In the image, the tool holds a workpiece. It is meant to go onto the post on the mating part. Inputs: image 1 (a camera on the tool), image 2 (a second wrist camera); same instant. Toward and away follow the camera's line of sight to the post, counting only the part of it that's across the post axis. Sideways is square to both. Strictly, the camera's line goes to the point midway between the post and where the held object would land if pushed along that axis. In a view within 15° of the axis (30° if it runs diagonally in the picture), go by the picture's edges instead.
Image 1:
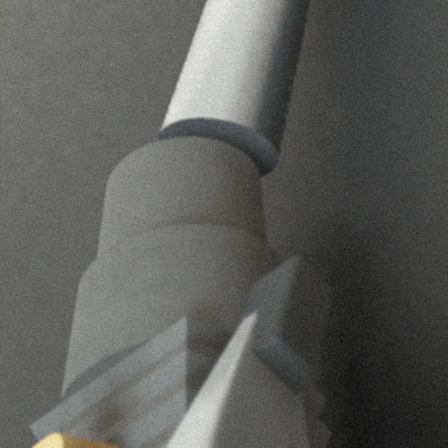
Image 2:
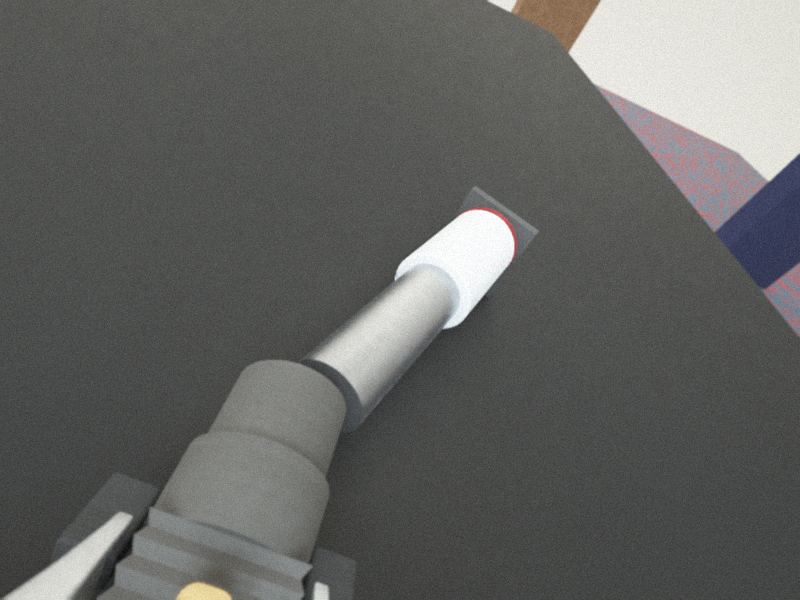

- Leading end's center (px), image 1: [186, 189]
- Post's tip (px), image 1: [219, 151]
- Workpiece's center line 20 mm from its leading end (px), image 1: [185, 280]
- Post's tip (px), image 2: [325, 396]
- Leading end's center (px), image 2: [292, 397]
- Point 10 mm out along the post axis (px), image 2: [300, 421]
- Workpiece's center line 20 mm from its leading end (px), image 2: [261, 470]
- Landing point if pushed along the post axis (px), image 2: [310, 381]
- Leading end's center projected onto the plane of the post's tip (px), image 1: [195, 156]
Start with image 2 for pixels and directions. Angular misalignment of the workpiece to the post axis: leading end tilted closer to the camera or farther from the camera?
Farther
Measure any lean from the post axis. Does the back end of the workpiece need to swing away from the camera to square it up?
Yes
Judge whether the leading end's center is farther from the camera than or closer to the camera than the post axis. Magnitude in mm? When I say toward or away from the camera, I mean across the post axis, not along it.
0.1 mm farther
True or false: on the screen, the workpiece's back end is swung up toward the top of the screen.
False
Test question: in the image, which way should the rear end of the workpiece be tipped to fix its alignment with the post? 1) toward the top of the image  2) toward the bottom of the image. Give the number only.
1
